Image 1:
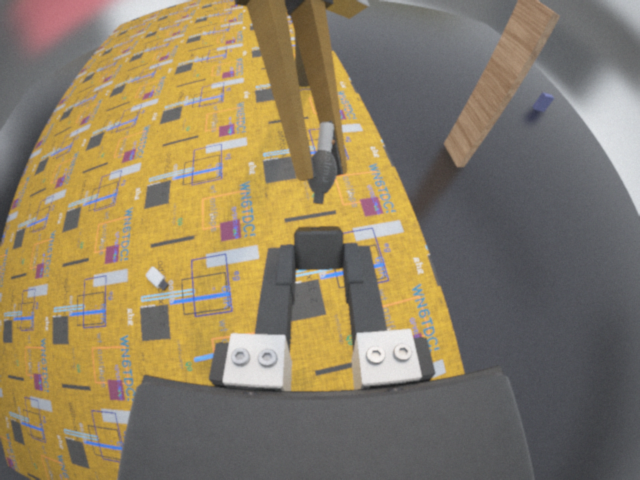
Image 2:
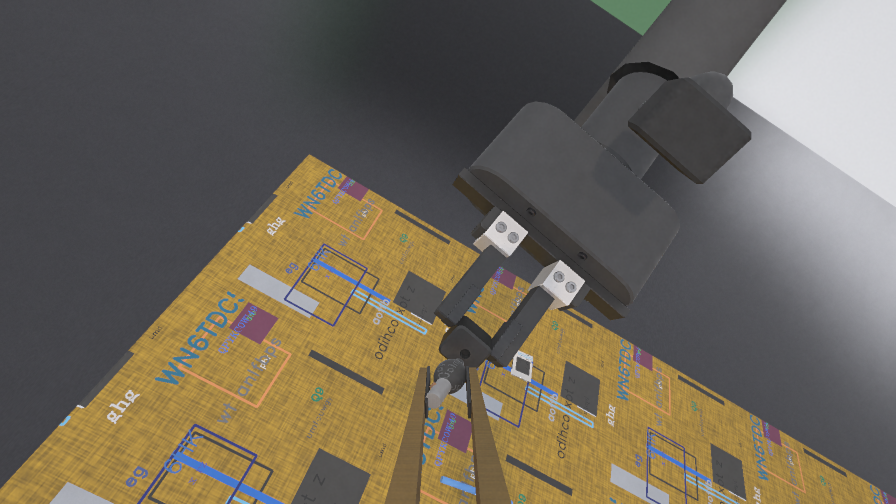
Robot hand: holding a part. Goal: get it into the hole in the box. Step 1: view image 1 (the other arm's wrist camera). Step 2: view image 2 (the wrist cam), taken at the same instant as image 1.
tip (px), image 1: [318, 203]
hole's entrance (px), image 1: [315, 228]
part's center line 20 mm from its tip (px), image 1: [323, 159]
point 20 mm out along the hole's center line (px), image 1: [314, 182]
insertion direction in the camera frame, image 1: [0.02, 0.99, 0.17]
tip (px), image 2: [459, 363]
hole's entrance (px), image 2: [465, 354]
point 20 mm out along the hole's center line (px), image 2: [461, 371]
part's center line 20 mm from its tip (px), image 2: [445, 382]
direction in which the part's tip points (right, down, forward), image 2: [0.29, -0.18, 0.94]
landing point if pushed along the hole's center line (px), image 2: [461, 354]
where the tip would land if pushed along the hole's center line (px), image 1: [318, 227]

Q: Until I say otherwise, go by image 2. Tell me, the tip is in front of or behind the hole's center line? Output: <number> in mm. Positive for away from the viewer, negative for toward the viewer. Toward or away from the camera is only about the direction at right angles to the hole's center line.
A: 0.4

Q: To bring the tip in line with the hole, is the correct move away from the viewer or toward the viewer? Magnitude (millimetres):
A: 0.4 mm toward

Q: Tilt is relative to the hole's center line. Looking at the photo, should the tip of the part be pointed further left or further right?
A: It should be pointed further left.

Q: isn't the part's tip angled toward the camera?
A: yes
